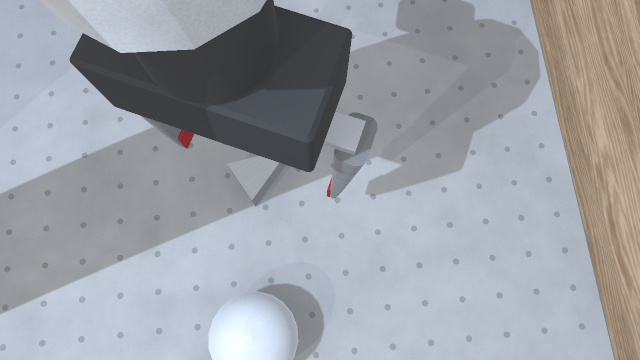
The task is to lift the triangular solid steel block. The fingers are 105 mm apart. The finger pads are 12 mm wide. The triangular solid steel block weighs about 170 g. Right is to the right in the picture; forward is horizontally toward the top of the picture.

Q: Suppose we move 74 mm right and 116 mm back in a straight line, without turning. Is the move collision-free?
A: Yes
